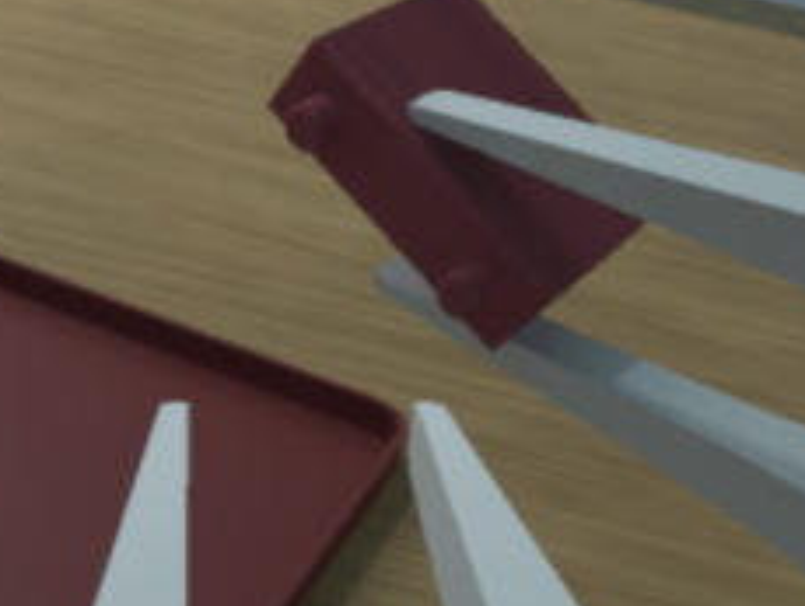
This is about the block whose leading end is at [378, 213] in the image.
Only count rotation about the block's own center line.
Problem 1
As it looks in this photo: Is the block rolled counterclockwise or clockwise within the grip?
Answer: clockwise
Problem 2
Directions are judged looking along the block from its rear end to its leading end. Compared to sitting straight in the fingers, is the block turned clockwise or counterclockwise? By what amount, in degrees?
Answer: counterclockwise, 27°
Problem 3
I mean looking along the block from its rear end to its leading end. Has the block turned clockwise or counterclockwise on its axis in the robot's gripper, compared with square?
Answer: counterclockwise
